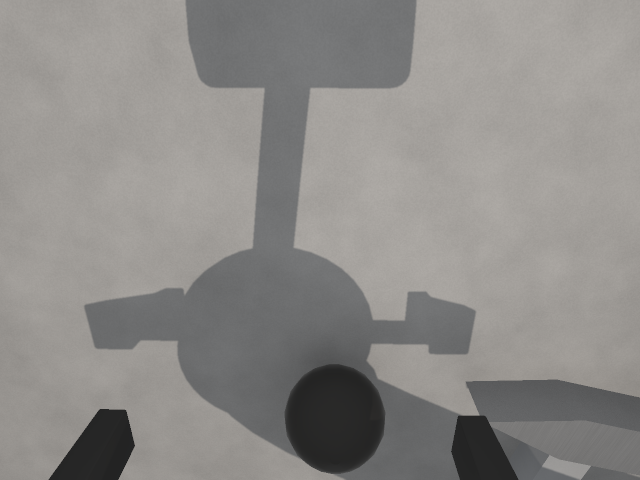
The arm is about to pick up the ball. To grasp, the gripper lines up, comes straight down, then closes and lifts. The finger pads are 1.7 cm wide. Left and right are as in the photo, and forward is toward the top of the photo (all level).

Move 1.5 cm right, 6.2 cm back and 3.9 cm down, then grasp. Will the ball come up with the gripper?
No
